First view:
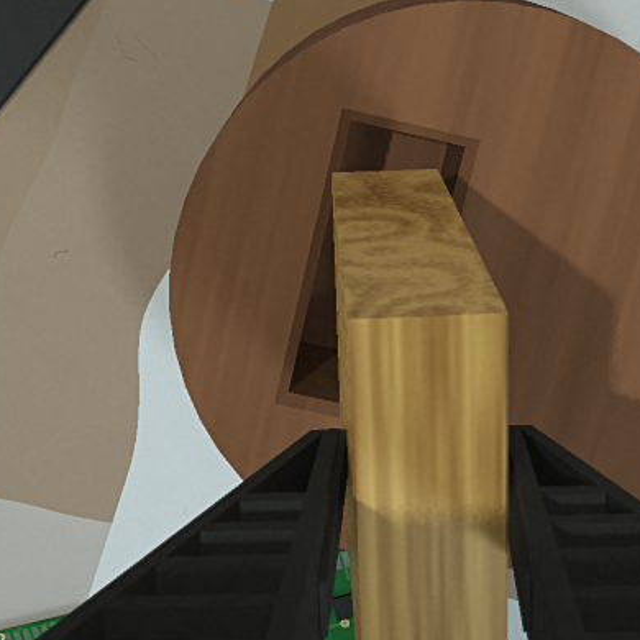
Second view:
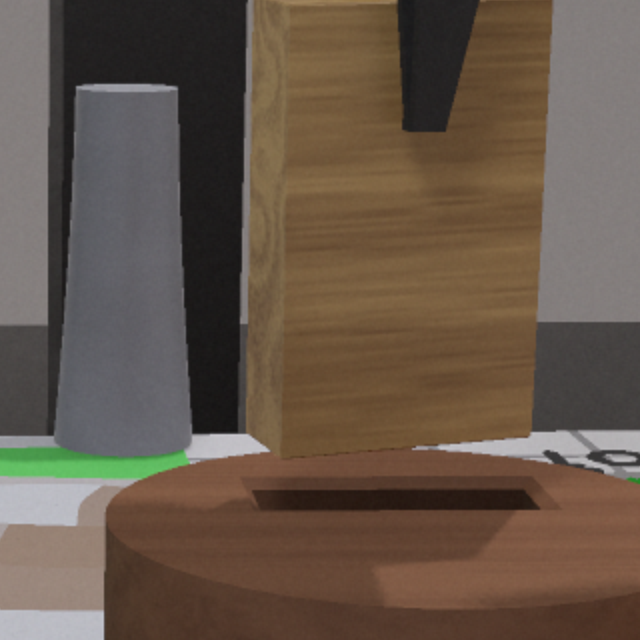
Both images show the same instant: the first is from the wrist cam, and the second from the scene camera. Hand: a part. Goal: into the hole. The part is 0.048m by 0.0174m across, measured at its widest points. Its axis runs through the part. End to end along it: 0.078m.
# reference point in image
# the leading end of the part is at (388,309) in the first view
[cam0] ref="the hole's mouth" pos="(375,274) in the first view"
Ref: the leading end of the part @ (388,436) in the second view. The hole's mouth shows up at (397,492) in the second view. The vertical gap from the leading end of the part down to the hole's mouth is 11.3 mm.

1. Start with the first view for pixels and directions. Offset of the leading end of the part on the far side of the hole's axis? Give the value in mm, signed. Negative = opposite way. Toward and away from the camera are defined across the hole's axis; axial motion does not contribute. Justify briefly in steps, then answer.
The first view: tip at (388,309), hole at (375,274)
The second view: tip at (388,436), hole at (397,492)
Let g be the gap along the axis, d the offset away from the first view's camera, and s the offset to the right in the first view
s ≈ 1.9 mm
In the first view it looks 6.0 mm out along the axis: 0.26 g + 0.97 d - 0.02 s = 6.0
In the second view it looks 10.2 mm out along the axis: 0.97 g - 0.11 d - 0.22 s = 10.2
Solving: g = 11.3 mm, d = 3.2 mm
Answer: +3.2
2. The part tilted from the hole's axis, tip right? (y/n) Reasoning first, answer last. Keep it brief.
Tip at (388,309)
50 mm back along its center line: (411,423)
If it were straight, that would be at (396,416)
The difference has a component of 15.2 px right
At about 7.56 px/mm, that's 15.2 / 7.56 = 2.0 mm
Its rear end leans asin(2.0 / 50) = 2° that way, so its tip points left
Answer: No
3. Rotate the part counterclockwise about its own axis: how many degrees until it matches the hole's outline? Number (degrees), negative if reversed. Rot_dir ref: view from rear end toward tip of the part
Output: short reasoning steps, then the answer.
Across its tip, its midline runs from (336,311) to (439,307)
Matched to the hole, that would run from (338,299) to (437,319)
So it's rolled about 15° counterclockwise
Answer: -15
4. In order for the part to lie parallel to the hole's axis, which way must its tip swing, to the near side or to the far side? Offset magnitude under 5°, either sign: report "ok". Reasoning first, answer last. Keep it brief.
If it were straight, the part would be seen about 16° from end-on
It's seen about 18° from end-on
Its rear end leans 18 - 16 = 2° to the far side, so its tip points to the near side
Answer: ok
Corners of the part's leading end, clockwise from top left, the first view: (331,172), (437,168), (441,438), (341,443)
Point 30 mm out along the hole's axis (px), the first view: (377,324)
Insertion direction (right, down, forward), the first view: [-0.05, -0.23, 0.97]
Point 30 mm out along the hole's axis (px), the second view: (403,331)
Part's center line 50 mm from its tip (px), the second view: (397,159)
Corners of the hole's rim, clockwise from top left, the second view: (251,479), (524,478), (549,507), (263,507)
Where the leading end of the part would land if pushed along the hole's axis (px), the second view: (385,496)
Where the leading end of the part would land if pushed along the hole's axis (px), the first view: (386,291)
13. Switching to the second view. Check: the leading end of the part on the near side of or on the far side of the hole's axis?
Near side
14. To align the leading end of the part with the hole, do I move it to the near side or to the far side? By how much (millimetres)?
Far side, 3.1 mm
